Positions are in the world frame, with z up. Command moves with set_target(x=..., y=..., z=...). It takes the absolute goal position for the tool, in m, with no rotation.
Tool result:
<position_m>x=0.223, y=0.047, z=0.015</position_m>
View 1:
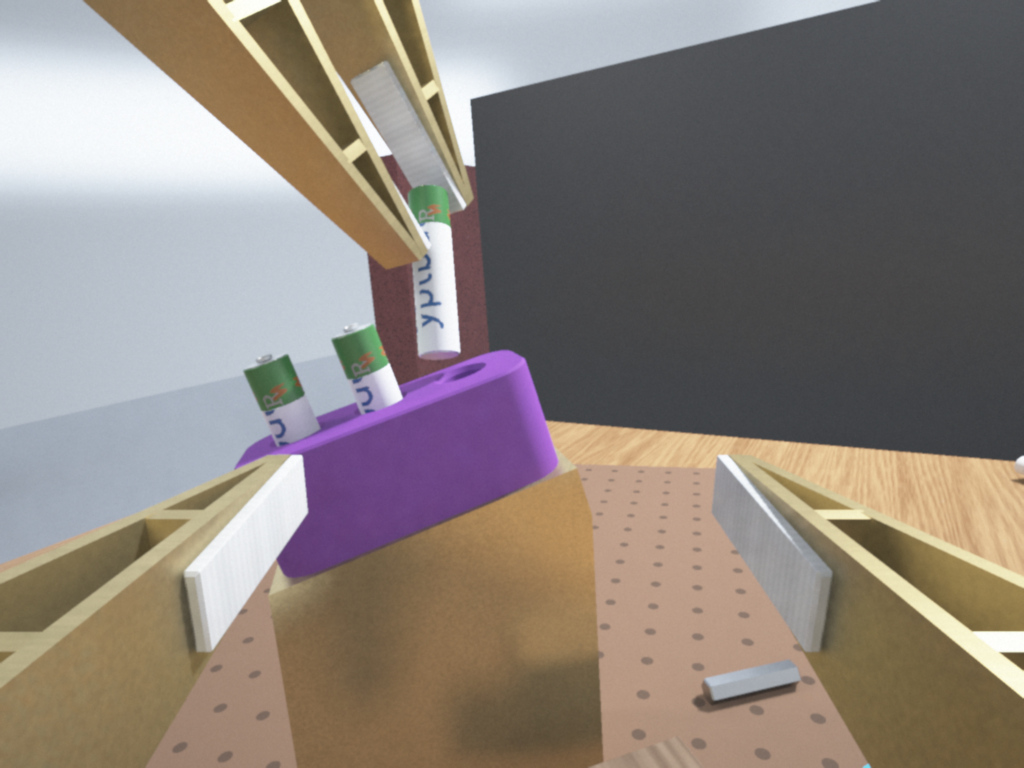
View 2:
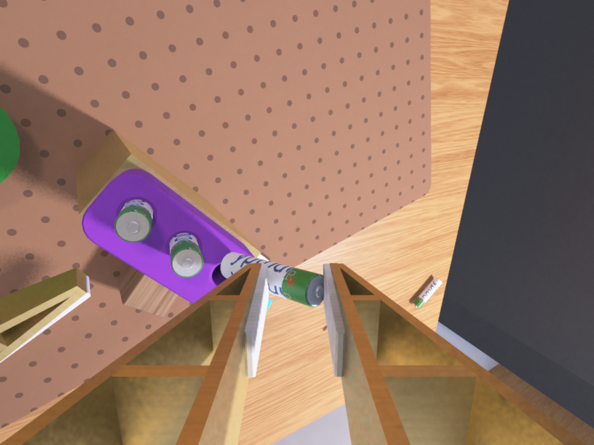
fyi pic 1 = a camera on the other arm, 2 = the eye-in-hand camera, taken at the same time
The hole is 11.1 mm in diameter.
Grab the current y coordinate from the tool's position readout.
0.047 m
